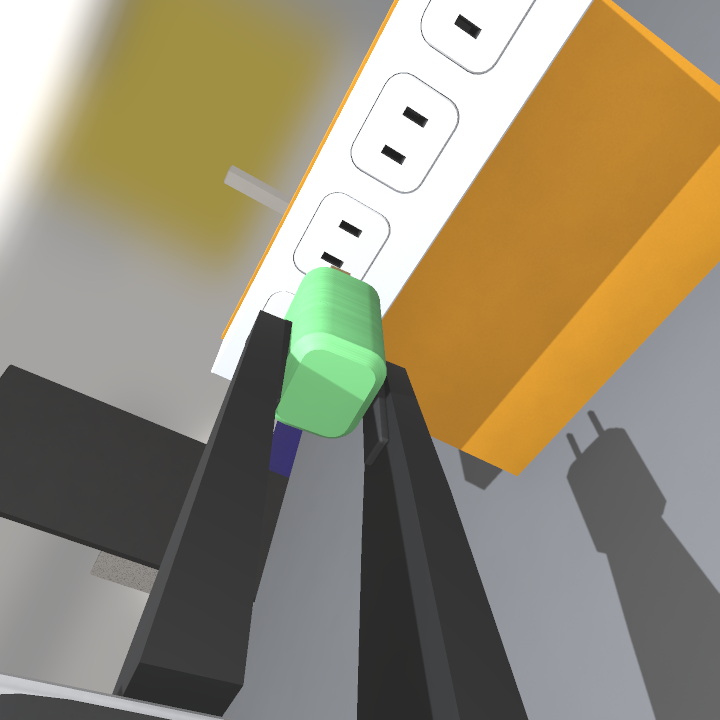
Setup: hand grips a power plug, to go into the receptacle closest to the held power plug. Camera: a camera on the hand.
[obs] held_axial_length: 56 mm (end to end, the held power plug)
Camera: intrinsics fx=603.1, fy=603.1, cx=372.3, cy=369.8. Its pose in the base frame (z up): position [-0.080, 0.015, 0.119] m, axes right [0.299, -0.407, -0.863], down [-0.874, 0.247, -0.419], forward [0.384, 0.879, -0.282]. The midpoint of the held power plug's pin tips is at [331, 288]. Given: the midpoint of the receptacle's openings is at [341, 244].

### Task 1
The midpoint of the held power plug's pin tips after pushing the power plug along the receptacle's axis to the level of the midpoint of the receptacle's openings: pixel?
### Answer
[334, 257]

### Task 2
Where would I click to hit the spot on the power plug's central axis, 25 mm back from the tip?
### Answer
[329, 328]

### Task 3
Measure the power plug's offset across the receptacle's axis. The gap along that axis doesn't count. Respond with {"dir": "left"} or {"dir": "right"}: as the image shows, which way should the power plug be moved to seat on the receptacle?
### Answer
{"dir": "right"}

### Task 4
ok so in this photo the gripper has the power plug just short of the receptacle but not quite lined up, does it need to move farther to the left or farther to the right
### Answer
farther to the right

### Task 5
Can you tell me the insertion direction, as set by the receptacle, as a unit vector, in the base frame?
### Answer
[0.79, 0.62, 0.00]

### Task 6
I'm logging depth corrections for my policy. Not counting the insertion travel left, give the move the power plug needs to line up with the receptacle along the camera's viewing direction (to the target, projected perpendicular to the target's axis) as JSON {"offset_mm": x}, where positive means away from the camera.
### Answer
{"offset_mm": -4.6}

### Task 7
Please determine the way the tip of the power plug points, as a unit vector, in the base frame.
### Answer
[0.79, 0.61, 0.03]

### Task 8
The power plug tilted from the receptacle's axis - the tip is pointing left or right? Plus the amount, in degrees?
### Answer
1 deg left

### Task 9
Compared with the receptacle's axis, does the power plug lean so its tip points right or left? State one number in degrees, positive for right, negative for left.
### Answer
-1

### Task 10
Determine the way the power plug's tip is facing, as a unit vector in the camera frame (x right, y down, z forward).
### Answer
[-0.03, -0.55, 0.83]

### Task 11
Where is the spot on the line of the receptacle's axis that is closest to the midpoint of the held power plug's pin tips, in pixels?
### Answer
[338, 274]

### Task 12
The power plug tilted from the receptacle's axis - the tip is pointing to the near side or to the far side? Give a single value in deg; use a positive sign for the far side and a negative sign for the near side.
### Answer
-1

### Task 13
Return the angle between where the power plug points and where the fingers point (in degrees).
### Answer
0

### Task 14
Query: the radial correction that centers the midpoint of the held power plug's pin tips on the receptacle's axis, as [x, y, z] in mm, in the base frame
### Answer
[3.1, -4.0, 0.1]

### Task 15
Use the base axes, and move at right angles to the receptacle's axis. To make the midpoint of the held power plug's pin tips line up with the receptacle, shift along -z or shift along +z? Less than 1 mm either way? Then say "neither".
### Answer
neither
